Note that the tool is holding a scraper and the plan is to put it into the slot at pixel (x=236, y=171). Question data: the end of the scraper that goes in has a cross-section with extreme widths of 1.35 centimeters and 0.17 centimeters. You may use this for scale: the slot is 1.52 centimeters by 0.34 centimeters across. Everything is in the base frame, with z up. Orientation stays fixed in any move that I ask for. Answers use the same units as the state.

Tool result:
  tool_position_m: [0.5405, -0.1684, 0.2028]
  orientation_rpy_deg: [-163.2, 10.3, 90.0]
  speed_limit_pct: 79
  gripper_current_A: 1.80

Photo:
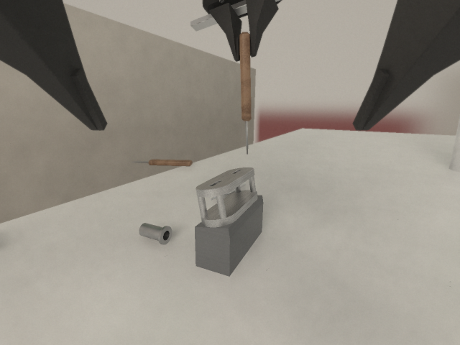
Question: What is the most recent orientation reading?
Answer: [-163.2, 10.3, 90.0]
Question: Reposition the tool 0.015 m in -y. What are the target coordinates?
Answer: [0.5405, -0.1834, 0.2028]
